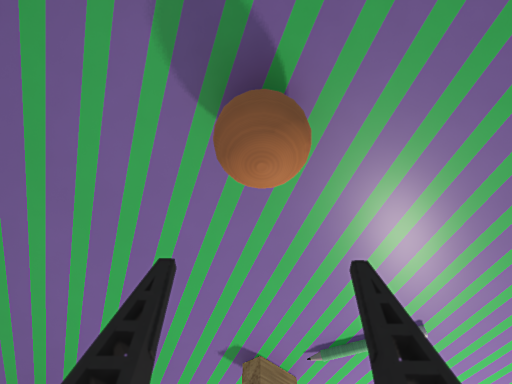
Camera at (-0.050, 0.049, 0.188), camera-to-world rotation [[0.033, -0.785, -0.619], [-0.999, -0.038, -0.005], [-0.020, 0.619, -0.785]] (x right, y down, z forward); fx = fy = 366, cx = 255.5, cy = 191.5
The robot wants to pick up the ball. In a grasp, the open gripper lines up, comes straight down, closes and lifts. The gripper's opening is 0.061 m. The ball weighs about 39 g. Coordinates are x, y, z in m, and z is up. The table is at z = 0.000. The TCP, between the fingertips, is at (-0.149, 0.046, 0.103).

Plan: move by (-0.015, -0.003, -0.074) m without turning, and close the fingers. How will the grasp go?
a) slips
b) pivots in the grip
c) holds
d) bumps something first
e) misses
a

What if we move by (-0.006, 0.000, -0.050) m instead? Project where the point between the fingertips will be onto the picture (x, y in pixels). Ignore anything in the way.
(262, 189)

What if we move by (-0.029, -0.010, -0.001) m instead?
(284, 311)
